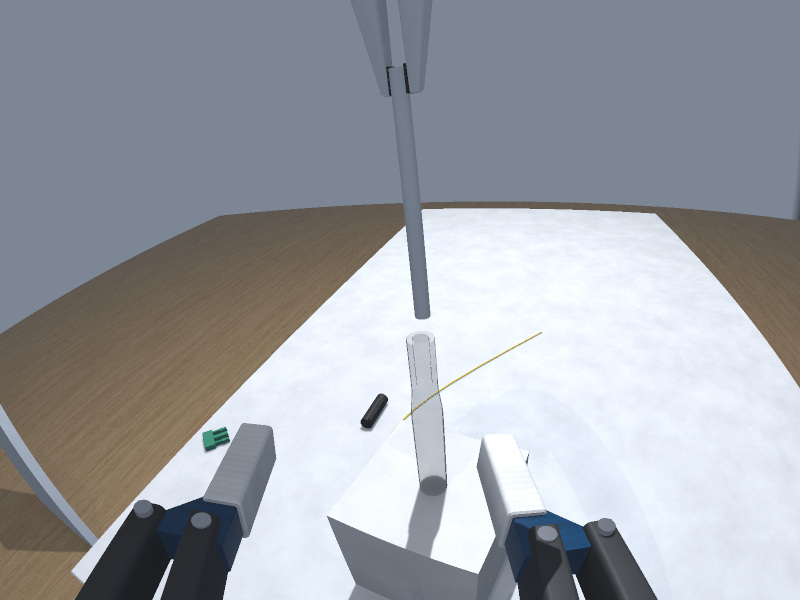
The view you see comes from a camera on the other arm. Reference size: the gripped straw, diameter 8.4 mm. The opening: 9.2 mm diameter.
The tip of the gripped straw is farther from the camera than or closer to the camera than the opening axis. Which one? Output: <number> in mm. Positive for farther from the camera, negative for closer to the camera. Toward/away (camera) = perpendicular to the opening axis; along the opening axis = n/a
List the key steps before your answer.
Leading end at (422, 315), opening at (420, 338)
Gap along the axis ≈ 11.6 mm
Pushed straight in, it lands at (424, 334)
Its miss has a component of 2.9 px farther from the camera
Scale that way ≈ 0.94 px/mm
Offset = 2.9 / 0.94 = 3.1 mm
So: 3.1
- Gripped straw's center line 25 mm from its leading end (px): (418, 272)
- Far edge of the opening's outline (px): (419, 333)
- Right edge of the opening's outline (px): (428, 337)
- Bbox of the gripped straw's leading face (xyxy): [414, 312, 430, 319]
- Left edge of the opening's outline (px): (411, 338)
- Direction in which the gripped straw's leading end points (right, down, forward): [0.10, 0.90, 0.43]
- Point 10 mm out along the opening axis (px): (418, 321)
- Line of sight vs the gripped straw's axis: 62 deg
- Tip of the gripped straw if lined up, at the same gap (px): (418, 319)
